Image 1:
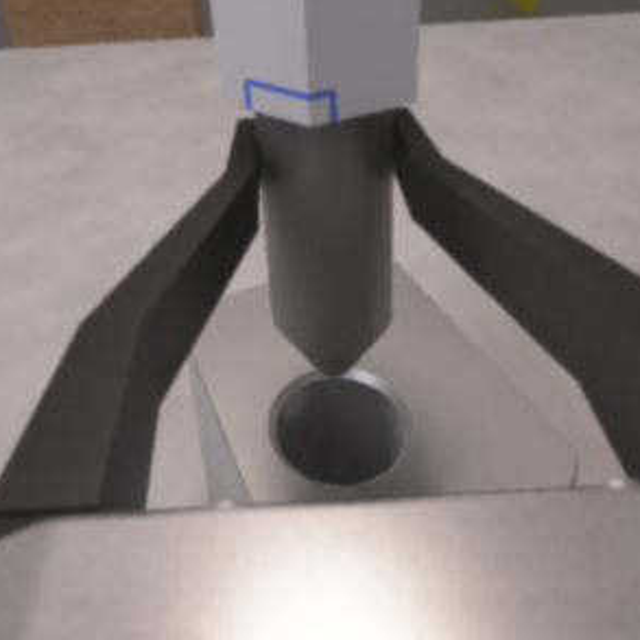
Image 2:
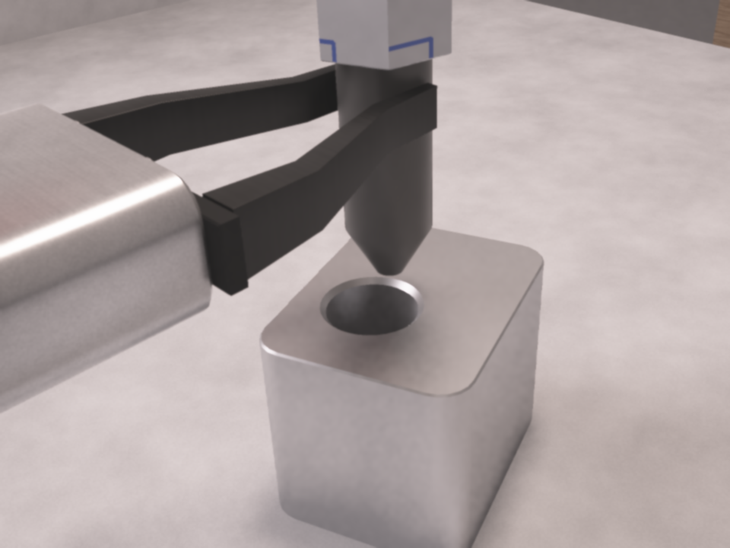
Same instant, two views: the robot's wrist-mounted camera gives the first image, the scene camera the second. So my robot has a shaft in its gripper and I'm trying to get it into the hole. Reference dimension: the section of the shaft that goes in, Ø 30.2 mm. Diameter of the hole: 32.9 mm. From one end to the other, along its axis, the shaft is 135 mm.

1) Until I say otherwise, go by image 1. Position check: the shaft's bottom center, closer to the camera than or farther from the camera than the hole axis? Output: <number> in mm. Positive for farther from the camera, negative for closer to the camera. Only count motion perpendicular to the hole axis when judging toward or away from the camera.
9.6
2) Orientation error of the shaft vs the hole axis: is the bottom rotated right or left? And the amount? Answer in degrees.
0.0 degrees
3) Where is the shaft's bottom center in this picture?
(333, 362)
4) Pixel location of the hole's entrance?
(339, 421)
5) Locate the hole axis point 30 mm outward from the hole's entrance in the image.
(335, 331)
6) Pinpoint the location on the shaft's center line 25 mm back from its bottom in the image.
(330, 287)
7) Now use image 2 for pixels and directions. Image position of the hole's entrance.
(371, 304)
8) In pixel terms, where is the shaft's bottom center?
(390, 268)
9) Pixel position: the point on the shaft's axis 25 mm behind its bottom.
(388, 205)
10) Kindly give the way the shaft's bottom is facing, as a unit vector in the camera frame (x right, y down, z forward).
[0.04, 0.85, 0.53]
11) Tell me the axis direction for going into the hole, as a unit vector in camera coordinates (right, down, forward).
[0.04, 0.85, 0.53]
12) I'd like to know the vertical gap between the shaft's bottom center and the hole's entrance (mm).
10.5
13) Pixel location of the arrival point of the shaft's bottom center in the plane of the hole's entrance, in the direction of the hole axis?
(390, 293)
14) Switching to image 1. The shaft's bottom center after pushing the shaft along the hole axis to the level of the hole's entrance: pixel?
(334, 392)
